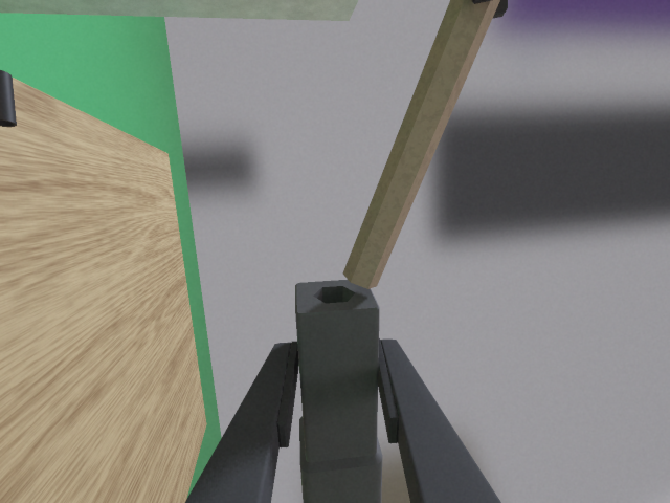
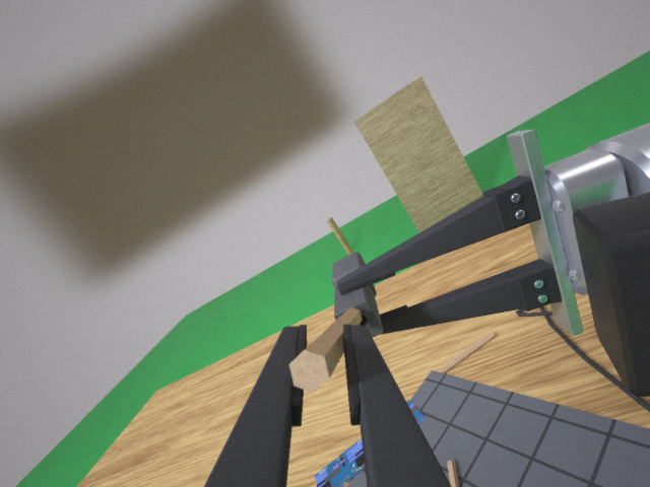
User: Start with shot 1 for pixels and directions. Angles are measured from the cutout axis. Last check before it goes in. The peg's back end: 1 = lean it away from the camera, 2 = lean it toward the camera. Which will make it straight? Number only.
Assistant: 2
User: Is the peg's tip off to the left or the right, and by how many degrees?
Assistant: The left, 21°
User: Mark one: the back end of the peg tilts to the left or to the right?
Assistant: right
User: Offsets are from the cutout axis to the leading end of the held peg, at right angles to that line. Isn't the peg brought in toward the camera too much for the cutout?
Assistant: No
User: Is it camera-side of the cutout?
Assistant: No.
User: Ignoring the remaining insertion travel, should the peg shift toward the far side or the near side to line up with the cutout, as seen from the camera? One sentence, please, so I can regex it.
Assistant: It should shift toward the near side.
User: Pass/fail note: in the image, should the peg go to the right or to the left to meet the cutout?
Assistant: To the left
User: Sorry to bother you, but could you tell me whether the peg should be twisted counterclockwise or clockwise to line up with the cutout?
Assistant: Counterclockwise
